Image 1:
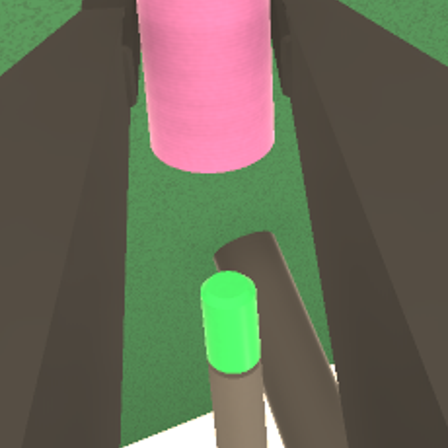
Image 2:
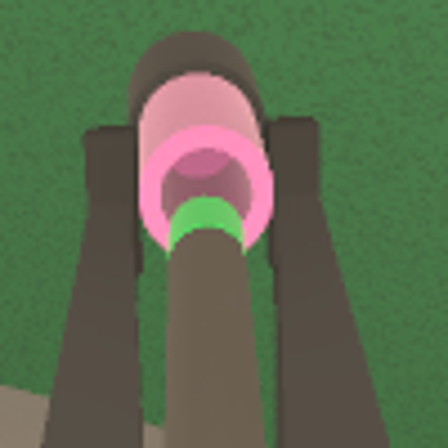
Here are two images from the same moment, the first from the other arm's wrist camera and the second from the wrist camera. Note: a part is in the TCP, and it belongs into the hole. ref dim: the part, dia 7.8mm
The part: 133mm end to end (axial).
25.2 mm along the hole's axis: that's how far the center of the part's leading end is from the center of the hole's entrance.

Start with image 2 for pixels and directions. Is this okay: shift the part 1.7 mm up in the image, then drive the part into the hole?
Not yet. That move goes the wrong way. Move the part 1.7 mm down in the image. Then guide it straight in.
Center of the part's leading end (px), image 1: (227, 284)
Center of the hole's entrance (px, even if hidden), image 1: (212, 137)
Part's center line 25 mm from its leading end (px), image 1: (239, 418)
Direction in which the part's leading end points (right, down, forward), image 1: [-0.10, -0.93, -0.36]
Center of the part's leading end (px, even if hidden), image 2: (206, 230)
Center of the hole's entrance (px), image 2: (206, 195)
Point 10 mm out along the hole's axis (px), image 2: (209, 214)
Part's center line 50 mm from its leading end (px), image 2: (212, 384)
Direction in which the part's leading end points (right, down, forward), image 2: [0.02, -0.47, 0.88]
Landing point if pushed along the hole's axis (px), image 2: (199, 180)
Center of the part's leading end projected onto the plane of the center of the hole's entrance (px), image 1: (217, 130)
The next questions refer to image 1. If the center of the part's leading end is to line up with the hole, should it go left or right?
Left
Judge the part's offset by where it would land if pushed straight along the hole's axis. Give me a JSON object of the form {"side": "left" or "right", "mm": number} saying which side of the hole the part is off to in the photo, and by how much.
{"side": "right", "mm": 0.7}
